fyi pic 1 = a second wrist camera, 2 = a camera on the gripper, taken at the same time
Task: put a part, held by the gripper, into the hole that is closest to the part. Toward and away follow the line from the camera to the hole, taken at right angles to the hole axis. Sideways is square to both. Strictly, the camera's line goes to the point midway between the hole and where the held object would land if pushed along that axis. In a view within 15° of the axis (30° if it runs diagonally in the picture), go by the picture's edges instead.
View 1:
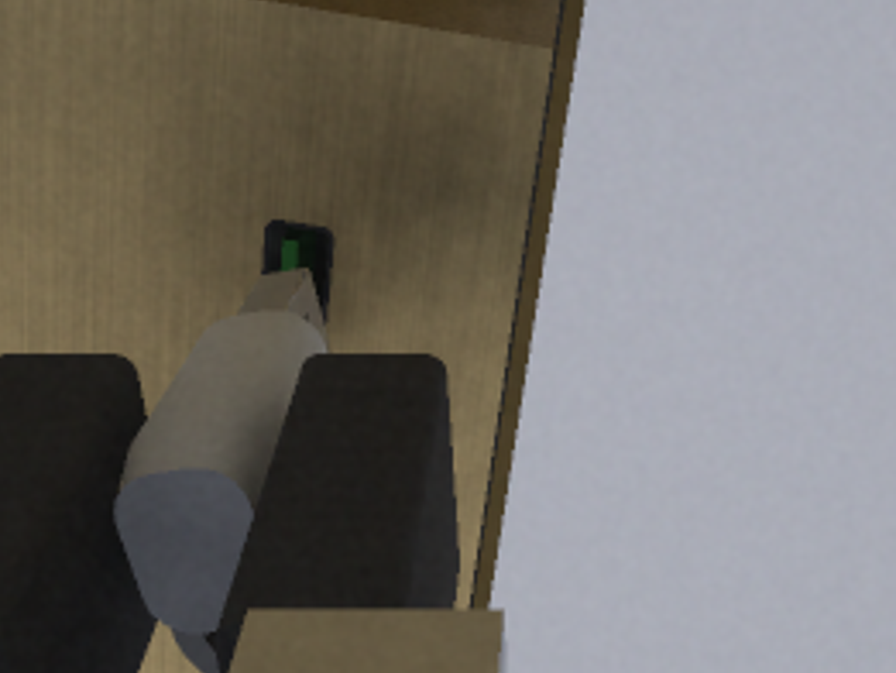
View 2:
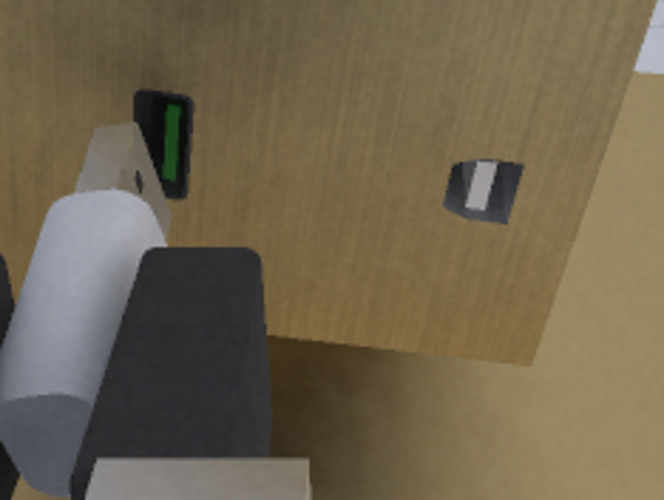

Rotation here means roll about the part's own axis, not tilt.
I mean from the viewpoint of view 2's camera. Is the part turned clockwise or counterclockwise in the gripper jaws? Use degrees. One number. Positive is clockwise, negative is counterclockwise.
-10

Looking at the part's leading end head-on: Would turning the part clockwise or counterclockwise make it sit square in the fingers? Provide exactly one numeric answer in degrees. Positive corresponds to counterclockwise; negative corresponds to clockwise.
+10

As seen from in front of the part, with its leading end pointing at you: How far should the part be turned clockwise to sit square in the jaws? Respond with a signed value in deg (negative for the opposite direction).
-10

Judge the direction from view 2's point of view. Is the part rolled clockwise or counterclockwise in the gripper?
Counterclockwise
